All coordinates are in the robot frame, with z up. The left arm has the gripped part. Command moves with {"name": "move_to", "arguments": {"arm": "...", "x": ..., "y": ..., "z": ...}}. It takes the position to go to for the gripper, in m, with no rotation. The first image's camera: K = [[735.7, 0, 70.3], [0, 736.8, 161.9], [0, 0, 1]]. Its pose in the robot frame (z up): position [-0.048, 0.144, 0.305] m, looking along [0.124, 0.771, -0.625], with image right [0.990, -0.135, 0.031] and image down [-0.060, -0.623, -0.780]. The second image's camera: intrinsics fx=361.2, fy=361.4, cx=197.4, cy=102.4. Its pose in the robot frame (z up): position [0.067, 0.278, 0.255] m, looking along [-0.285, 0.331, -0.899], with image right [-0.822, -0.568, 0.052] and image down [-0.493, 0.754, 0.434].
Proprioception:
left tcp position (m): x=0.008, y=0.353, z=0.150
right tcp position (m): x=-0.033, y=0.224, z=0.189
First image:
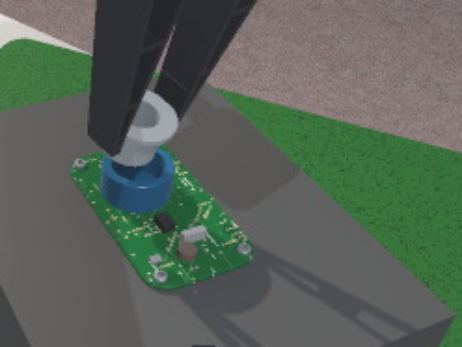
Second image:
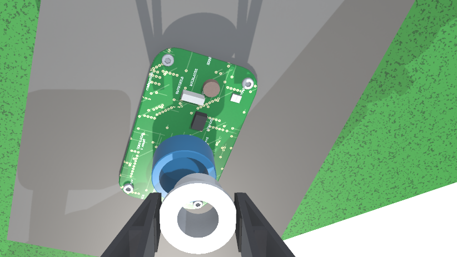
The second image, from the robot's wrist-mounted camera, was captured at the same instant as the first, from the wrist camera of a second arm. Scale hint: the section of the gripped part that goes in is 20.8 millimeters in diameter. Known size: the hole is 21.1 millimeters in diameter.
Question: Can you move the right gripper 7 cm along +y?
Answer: {"name": "move_to", "arguments": {"arm": "right", "x": -0.033, "y": 0.294, "z": 0.189}}
